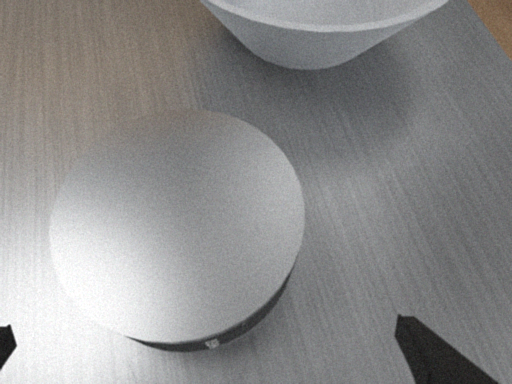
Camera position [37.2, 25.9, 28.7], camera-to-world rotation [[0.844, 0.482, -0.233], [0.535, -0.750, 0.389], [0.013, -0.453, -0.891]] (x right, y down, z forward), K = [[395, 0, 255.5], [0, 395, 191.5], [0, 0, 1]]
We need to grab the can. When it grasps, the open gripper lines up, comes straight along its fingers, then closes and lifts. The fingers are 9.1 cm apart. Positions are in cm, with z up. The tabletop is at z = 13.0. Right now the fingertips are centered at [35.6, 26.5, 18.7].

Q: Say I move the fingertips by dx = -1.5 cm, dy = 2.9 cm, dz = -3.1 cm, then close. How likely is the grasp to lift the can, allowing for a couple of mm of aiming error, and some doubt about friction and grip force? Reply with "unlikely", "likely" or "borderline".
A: unlikely
